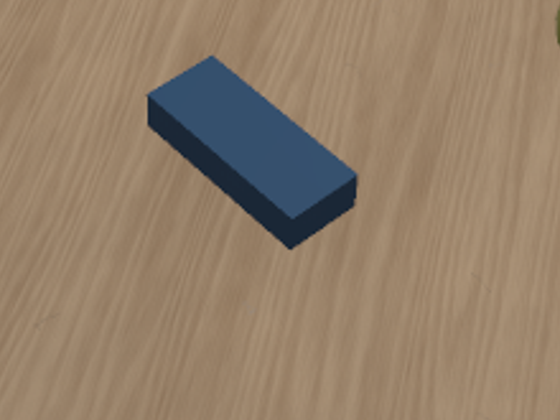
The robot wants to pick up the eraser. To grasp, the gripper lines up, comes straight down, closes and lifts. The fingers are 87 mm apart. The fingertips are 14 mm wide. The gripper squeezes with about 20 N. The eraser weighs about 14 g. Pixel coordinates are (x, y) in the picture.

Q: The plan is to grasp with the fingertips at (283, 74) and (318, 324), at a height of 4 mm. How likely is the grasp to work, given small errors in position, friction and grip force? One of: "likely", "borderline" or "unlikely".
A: borderline
